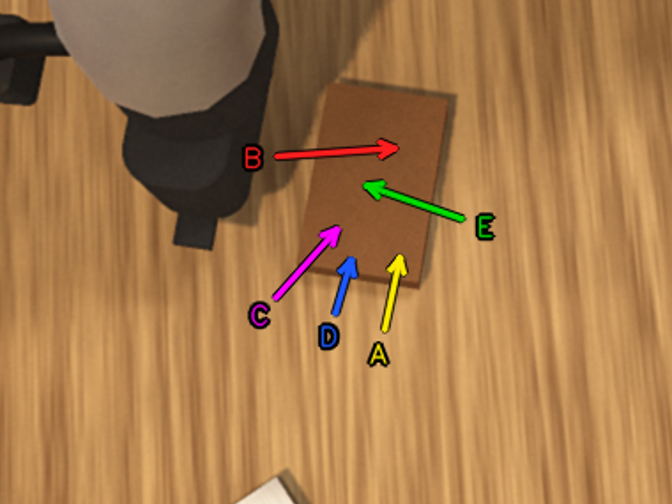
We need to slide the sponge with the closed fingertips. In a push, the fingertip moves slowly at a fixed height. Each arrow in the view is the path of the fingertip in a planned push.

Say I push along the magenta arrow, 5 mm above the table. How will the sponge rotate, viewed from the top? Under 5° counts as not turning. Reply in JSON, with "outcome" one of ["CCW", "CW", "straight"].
{"outcome": "straight"}
